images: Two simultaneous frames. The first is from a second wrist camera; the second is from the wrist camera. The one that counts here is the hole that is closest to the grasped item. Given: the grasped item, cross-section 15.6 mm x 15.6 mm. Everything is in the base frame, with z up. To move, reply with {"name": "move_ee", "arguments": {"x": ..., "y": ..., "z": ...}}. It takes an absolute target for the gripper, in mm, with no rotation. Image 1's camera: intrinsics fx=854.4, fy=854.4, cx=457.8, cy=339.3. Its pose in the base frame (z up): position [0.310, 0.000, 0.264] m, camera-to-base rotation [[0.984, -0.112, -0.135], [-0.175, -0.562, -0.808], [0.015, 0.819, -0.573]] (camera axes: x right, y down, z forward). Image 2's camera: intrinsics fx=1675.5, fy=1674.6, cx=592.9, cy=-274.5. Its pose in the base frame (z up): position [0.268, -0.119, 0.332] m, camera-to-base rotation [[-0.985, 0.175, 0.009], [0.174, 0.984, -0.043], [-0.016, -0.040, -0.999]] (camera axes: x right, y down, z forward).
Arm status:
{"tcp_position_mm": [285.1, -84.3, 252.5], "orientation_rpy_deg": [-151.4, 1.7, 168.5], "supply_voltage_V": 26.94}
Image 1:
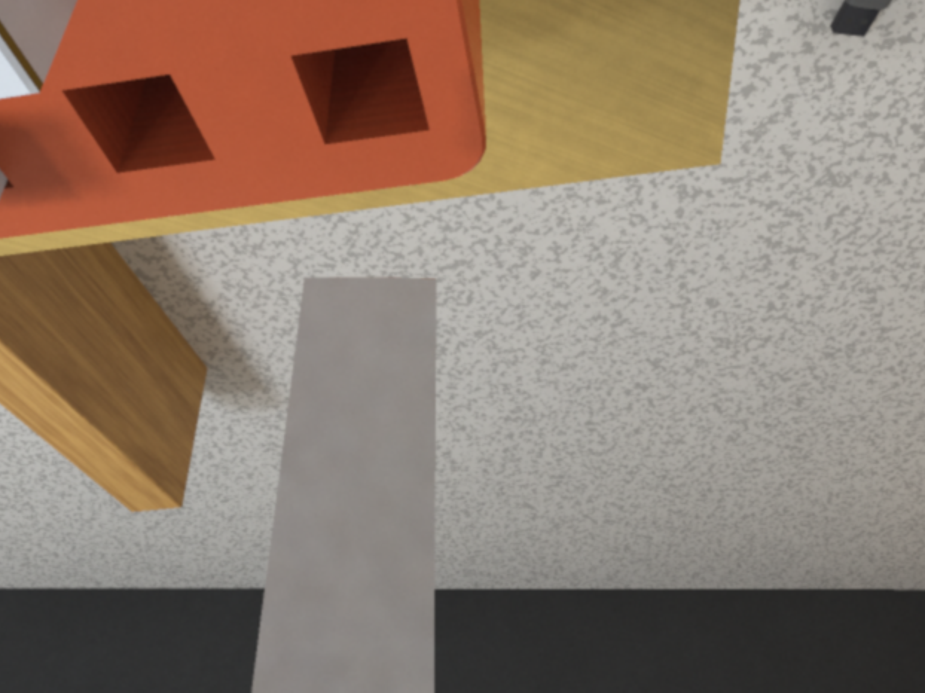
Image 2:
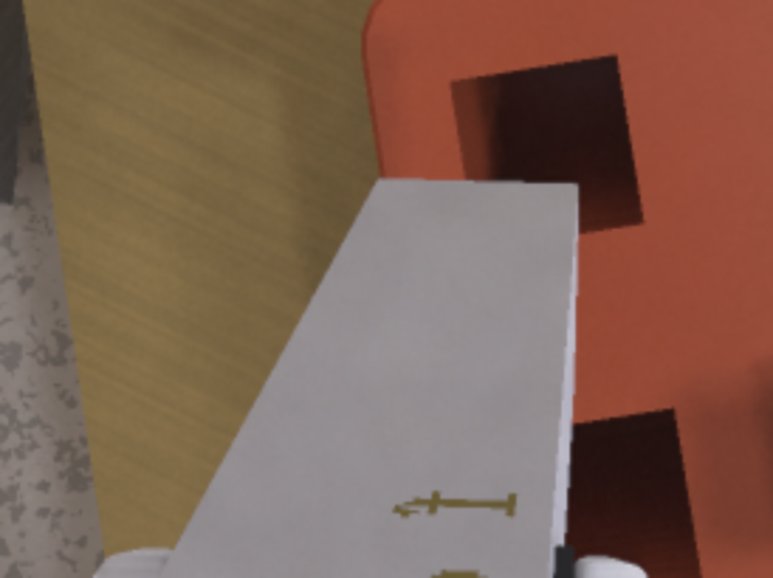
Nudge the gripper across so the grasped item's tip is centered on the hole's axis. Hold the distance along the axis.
{"name": "move_ee", "arguments": {"x": 281.5, "y": -84.3, "z": 252.5}}

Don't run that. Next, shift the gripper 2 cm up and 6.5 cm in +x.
{"name": "move_ee", "arguments": {"x": 350.1, "y": -84.3, "z": 272.5}}

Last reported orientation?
[-151.4, 1.7, 168.5]
